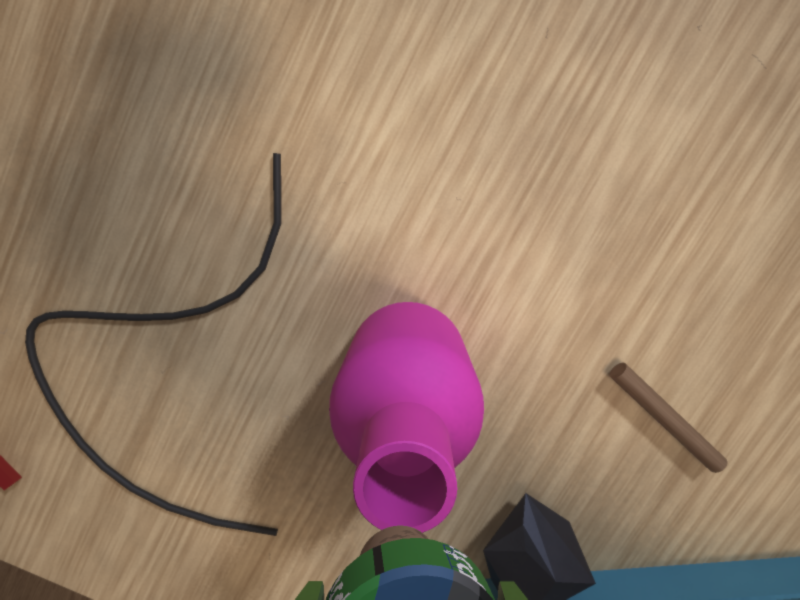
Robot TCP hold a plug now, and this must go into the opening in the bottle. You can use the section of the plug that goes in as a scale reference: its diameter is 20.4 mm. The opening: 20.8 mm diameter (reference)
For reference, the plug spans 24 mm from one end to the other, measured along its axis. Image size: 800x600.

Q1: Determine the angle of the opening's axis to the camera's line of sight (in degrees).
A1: 33°

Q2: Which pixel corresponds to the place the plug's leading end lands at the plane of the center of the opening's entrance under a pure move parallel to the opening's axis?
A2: (400, 489)

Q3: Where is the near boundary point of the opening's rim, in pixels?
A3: (406, 451)

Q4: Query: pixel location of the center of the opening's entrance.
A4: (404, 490)

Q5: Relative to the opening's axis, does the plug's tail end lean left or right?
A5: Right

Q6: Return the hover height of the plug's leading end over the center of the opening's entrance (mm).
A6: 25.2 mm

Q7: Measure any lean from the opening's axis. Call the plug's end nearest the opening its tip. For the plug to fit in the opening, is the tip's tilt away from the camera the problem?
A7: Yes

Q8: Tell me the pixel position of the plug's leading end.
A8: (397, 563)

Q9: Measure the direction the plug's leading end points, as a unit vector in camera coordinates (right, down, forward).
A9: [-0.13, -0.06, 0.99]

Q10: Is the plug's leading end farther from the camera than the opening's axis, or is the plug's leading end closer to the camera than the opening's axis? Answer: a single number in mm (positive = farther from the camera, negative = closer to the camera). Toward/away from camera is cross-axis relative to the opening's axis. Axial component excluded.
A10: 0.0

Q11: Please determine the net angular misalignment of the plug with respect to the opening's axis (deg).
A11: 11°
